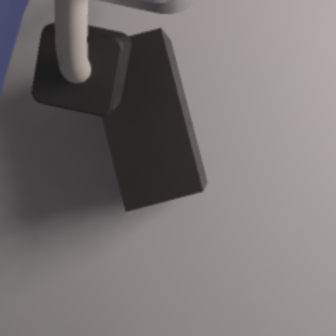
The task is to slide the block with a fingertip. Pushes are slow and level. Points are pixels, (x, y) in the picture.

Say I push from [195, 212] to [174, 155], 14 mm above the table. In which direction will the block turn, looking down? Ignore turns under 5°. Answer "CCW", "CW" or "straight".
straight
